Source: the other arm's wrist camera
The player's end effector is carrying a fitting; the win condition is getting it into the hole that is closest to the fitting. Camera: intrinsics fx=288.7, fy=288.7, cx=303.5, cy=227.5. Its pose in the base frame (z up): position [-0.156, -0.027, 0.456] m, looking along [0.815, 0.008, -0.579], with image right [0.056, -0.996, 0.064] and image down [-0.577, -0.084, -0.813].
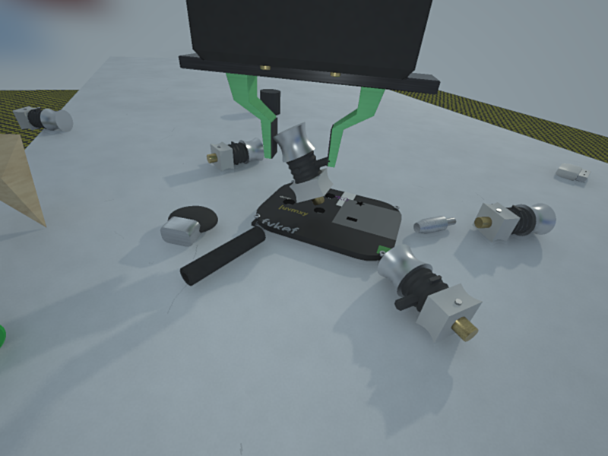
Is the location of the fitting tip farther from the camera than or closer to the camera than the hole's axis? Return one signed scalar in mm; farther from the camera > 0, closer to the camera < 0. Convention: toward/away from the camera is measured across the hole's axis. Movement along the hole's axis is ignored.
-6.9

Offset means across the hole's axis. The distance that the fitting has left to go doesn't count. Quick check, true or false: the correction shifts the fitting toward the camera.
False

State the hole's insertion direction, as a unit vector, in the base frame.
[0.00, 0.00, -1.00]

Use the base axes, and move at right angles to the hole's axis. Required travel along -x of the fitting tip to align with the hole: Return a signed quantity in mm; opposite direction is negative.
-6.8

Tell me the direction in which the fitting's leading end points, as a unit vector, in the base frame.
[-0.17, -0.46, -0.87]

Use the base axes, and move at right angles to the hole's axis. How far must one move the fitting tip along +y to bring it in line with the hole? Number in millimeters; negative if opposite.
-1.0

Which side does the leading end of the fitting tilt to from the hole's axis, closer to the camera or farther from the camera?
Closer

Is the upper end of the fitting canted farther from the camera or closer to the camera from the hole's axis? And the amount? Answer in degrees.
Farther, 9.9 deg

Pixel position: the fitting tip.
[319, 202]

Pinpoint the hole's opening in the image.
[319, 210]

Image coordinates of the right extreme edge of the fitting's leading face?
[324, 200]

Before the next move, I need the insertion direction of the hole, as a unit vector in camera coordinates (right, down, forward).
[-0.06, 0.81, 0.58]

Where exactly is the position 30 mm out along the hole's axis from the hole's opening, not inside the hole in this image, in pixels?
[323, 170]

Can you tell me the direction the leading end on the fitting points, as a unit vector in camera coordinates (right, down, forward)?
[0.39, 0.85, 0.36]

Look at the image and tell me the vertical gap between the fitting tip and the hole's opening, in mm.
10.2 mm

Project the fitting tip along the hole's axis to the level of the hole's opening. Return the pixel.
[317, 215]

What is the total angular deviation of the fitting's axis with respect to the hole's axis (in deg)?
29.3 deg

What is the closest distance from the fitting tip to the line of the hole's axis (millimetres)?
6.9 mm
